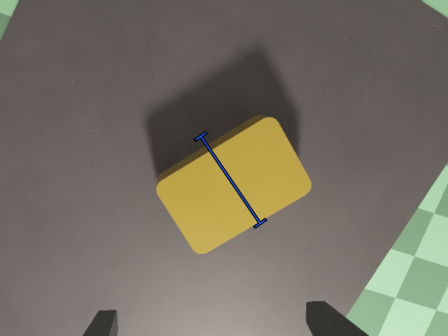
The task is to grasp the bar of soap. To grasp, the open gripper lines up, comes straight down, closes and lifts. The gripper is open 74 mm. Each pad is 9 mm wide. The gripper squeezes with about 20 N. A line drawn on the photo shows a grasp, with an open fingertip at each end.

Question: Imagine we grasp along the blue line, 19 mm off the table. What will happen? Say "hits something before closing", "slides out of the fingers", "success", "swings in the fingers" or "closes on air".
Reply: success
